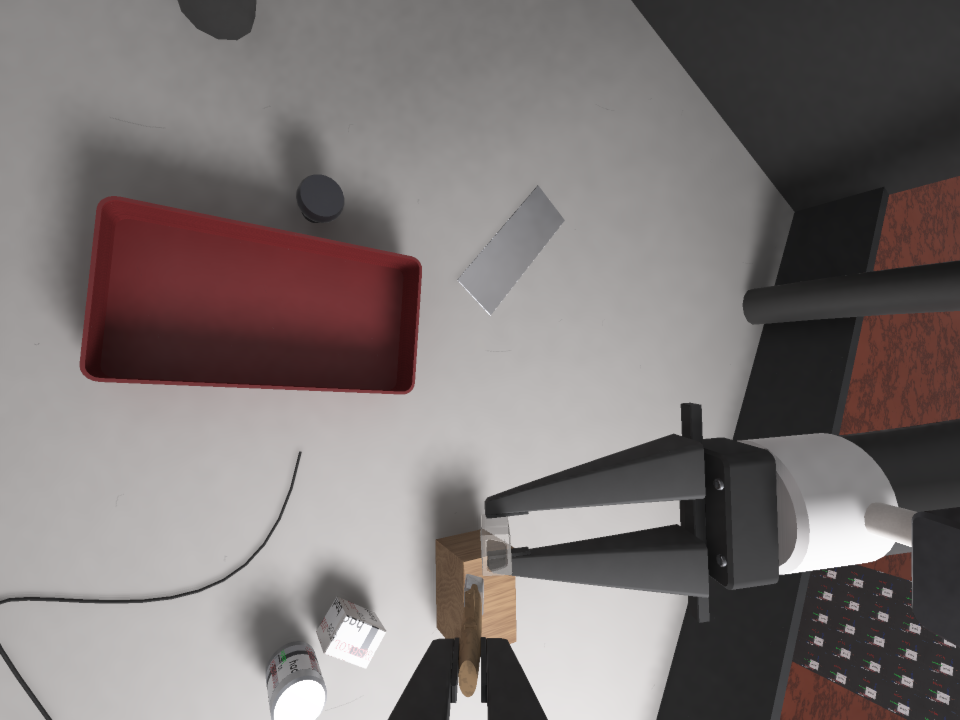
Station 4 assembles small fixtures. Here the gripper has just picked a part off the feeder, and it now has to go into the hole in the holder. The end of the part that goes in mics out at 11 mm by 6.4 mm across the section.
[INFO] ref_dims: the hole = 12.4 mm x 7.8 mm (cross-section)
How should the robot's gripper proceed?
Tilt the part's rear end 2.2° nearer to the camera, pivoting on its tip. Roll it 2.6° anticlockwise, as seen from its rear end. Move the part 8.1 mm to the right and 2.3 mm nearer to the camera. Then guide it straight in.
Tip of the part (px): [474, 588]
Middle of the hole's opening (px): [496, 555]
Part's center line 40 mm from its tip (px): [467, 676]
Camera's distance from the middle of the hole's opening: 19.3 cm
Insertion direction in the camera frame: [0.01, -0.03, 1.00]
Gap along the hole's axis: 19.9 mm
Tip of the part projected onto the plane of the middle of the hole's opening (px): [476, 560]
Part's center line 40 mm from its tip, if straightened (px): [471, 671]
